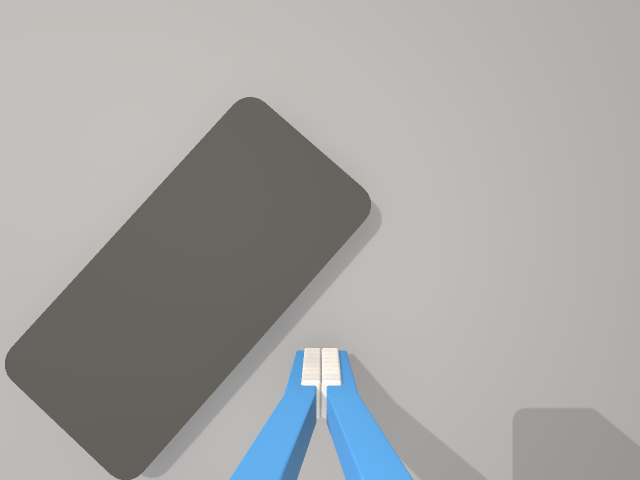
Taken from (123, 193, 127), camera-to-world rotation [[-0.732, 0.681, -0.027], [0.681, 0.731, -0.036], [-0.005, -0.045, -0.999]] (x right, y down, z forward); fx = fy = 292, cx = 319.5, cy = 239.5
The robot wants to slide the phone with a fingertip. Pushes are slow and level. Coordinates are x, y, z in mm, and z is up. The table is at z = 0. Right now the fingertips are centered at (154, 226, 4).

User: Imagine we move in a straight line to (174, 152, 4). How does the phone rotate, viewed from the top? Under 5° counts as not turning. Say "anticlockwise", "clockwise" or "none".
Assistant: none

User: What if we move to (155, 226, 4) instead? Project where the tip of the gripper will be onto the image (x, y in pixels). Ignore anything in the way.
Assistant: (318, 366)

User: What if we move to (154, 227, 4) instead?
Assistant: (323, 365)

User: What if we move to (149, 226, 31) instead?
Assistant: (332, 384)

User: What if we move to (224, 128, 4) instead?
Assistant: (38, 305)
